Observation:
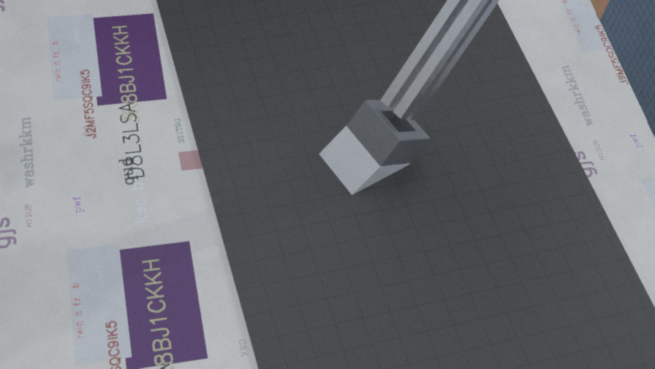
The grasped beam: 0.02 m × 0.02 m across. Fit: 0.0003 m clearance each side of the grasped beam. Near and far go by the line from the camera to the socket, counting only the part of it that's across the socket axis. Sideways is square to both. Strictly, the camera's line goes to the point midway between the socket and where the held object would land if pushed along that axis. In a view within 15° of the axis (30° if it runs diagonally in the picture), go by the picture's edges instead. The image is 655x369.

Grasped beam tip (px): [398, 110]
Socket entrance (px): [398, 121]
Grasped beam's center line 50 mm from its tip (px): [440, 48]
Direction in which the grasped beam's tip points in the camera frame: [-0.52, 0.77, 0.37]
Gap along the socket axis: 10.2 mm
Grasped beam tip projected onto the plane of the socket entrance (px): [389, 121]
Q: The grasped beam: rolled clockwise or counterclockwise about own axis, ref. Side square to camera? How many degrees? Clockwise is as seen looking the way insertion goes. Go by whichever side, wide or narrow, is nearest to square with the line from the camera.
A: Clockwise, 28 degrees
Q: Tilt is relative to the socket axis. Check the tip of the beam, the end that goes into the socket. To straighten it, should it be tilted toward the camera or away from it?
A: Away from it
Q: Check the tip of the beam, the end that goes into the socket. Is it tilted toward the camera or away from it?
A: Toward the camera
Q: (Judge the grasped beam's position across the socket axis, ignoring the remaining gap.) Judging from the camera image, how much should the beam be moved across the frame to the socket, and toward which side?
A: 4.4 mm toward the right
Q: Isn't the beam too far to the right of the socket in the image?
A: No
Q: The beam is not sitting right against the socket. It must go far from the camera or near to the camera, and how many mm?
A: Far from the camera, by 9.2 mm.
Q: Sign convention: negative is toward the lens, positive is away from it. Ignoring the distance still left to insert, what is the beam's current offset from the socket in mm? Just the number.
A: -9.2
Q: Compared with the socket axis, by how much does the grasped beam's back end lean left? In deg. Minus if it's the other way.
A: 3
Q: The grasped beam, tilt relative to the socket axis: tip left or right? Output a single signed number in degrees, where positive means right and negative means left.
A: 3
